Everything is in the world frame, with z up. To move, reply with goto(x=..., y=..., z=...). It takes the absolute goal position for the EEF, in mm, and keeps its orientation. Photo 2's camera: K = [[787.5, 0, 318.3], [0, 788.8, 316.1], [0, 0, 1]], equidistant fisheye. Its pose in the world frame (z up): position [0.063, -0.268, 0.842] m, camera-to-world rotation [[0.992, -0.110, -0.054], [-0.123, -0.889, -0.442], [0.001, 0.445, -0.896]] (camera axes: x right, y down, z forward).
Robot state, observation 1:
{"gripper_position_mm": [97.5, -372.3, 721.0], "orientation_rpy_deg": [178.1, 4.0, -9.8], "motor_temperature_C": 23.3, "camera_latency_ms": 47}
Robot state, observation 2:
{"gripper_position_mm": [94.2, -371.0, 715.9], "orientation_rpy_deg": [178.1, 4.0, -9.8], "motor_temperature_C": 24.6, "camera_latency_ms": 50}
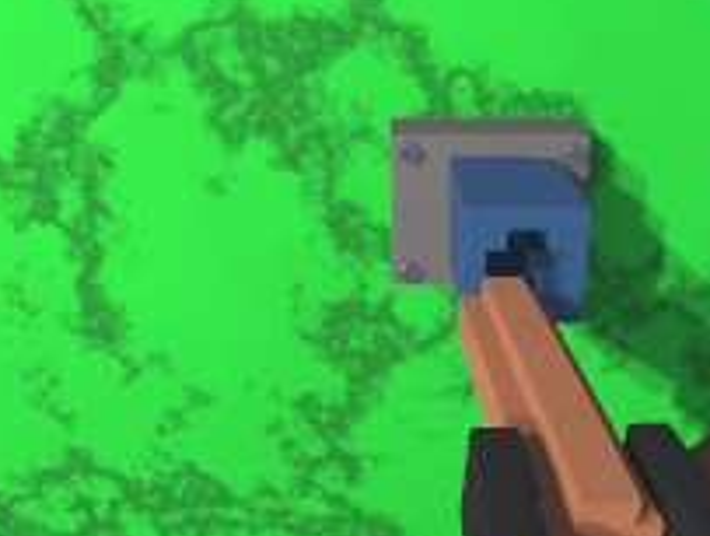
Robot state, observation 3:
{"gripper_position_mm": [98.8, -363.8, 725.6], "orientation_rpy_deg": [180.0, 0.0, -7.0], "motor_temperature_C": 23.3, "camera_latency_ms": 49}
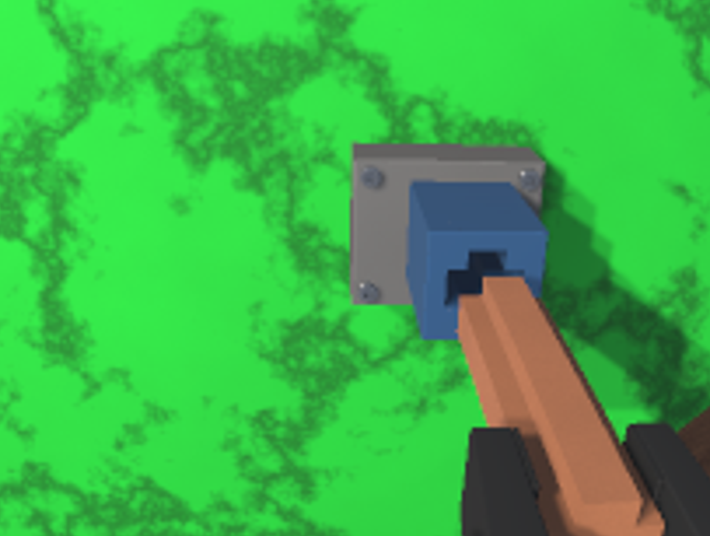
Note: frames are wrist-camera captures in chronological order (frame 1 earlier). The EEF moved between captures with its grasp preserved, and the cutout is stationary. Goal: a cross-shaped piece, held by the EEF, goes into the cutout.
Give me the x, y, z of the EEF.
[98.8, -363.8, 725.6]

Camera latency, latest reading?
49 ms

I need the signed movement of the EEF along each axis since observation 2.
[4.6, 7.2, 9.7]

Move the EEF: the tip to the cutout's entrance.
goto(x=98.4, y=-363.9, z=708.2)
